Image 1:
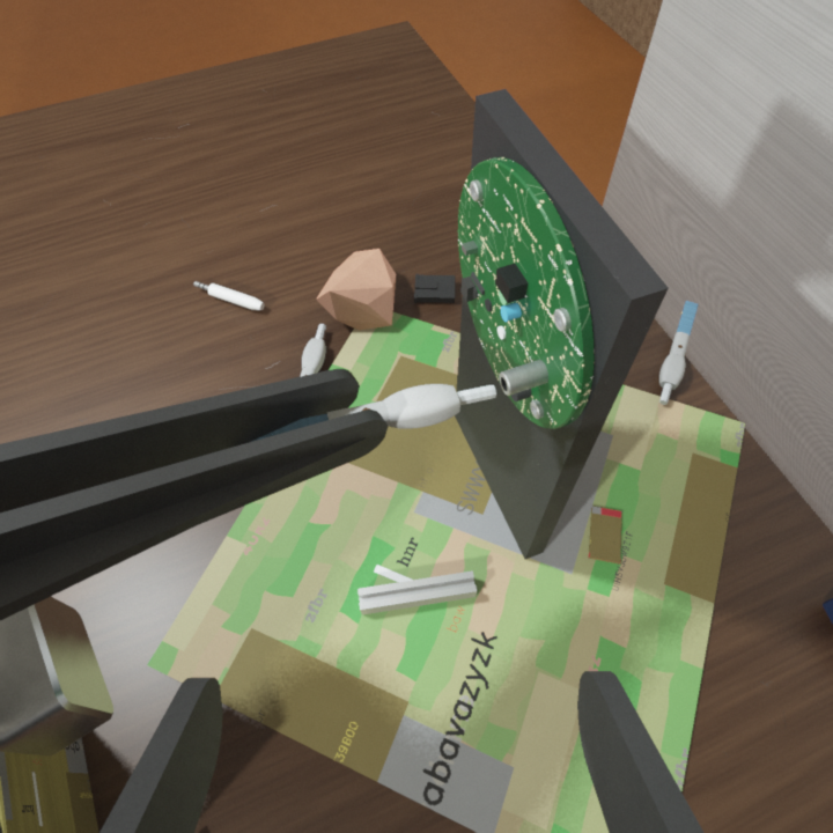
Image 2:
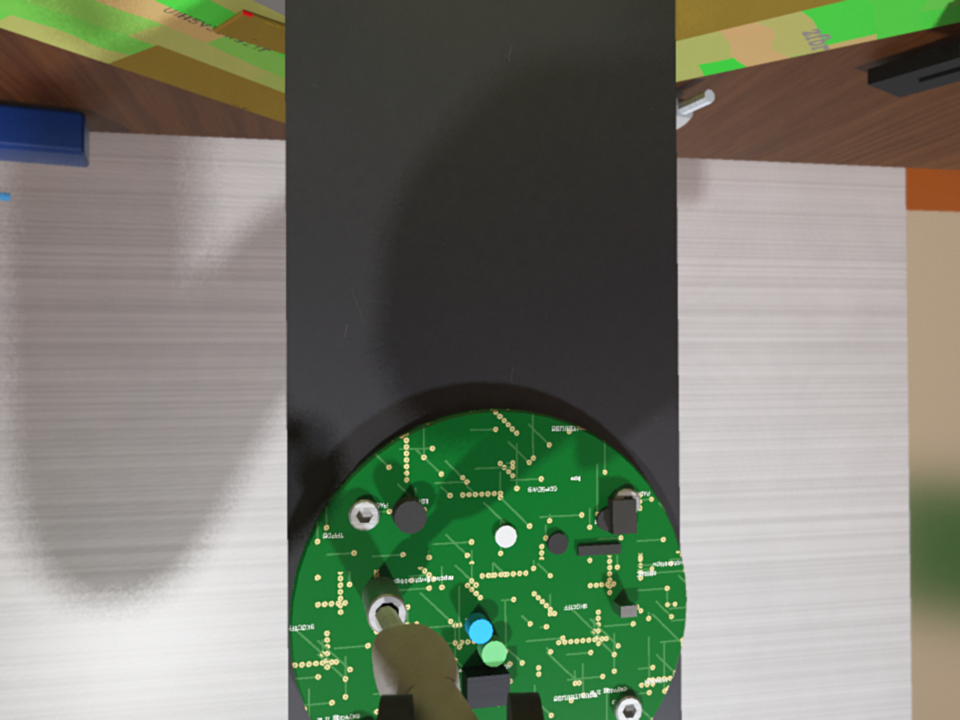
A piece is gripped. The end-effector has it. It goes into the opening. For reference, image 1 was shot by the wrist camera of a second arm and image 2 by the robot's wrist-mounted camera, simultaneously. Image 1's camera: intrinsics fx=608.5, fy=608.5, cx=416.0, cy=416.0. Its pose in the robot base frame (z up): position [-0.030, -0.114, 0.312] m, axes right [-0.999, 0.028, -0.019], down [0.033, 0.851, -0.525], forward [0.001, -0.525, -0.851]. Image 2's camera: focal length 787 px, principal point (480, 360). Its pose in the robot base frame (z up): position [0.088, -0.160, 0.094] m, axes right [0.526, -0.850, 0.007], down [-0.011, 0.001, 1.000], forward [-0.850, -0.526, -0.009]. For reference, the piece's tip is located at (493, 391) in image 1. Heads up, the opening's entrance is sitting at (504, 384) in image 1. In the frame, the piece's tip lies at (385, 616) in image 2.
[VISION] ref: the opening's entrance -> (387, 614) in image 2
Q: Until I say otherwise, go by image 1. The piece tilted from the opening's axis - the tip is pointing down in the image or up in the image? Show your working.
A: Tip at (493, 391)
30 mm back along its center line: (406, 409)
If it were straight, that would be at (409, 419)
The difference has a component of 10.6 px up in the image
At about 3.08 px/mm, that's 10.6 / 3.08 = 3.4 mm
Its rear end leans asin(3.4 / 30) = 7° that way, so its tip points down in the image
So: Down
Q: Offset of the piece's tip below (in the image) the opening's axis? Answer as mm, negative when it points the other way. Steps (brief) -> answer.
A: Tip at (493, 391), opening at (504, 384)
Gap along the axis ≈ 4.0 mm
Pushed straight in, it lands at (504, 387)
Its miss has a component of 3.4 px down in the image
Scale that way ≈ 3.0 px/mm
Offset = 3.4 / 3.0 = 1.1 mm
So: 1.1
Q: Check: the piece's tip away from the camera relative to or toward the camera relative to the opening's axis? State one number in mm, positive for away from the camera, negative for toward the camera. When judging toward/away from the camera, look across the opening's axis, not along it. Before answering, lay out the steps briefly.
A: Image 1: tip at (493, 391), opening at (504, 384)
Image 2: tip at (385, 616), opening at (387, 614)
Let g be the gap along the axis, d the offset away from image 1's camera, and s the offset downward in image 1
s ≈ 1.1 mm
In image 1 it looks 3.9 mm out along the axis: 0.95 g + 0.32 d = 3.9
In image 2 it looks 0.2 mm out along the axis: 0.31 g - 0.64 d - 0.7 s = 0.2
Solving: g = 4.0 mm, d = 0.4 mm
So: 0.4
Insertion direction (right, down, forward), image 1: [0.93, -0.31, 0.17]
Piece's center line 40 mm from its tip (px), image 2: (437, 710)
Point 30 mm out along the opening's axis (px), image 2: (405, 669)
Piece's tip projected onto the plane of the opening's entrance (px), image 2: (383, 610)
